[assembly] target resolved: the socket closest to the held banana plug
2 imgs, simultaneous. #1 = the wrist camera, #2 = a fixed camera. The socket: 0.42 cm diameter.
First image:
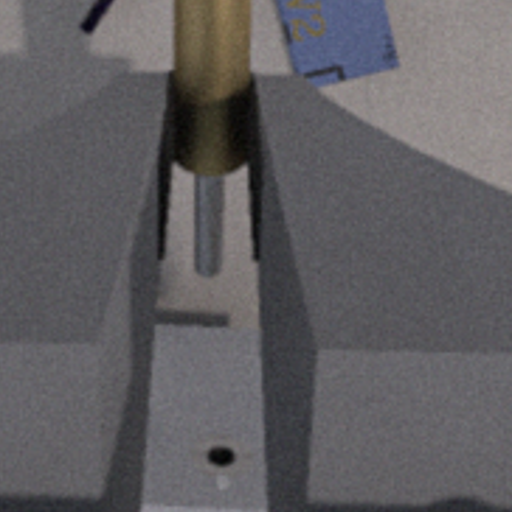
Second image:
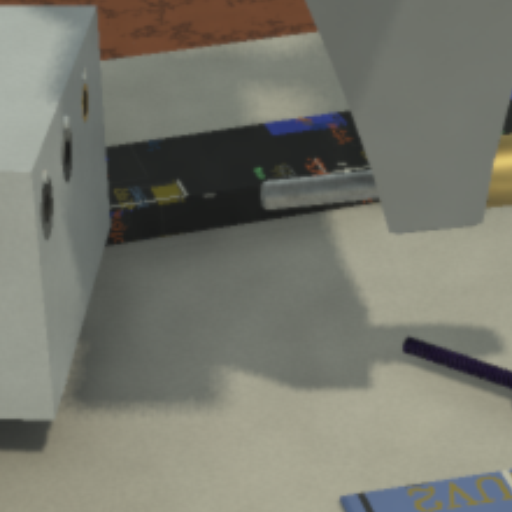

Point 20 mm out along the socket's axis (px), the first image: (229, 335)
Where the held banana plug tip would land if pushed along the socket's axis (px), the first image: (197, 458)
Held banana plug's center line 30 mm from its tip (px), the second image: (478, 173)
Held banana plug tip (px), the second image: (261, 196)
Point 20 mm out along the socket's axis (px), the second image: (187, 210)
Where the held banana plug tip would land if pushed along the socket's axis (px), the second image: (50, 192)
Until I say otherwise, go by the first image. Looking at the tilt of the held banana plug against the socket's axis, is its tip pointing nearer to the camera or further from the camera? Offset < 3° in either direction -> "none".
Further
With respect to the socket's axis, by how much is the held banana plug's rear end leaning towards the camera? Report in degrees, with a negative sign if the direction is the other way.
+6.6
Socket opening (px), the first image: (221, 456)
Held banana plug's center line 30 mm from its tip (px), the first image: (211, 73)
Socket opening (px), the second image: (46, 208)
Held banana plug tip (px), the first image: (208, 271)
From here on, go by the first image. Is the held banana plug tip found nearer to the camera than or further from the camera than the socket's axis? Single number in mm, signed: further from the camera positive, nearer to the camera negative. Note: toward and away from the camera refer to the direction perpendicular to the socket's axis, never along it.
-0.8
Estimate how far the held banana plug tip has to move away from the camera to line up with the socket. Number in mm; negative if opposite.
+0.8
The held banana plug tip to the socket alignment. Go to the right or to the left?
Right
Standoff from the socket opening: 30.2 mm
